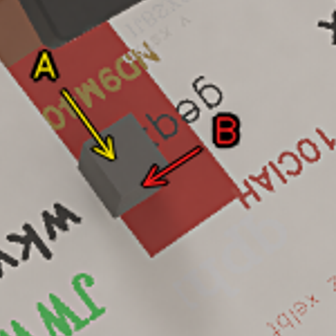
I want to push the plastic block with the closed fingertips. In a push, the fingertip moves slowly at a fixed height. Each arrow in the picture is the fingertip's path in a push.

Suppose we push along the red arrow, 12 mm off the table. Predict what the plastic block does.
It slides, and turns clockwise by about 20° (seen from above).
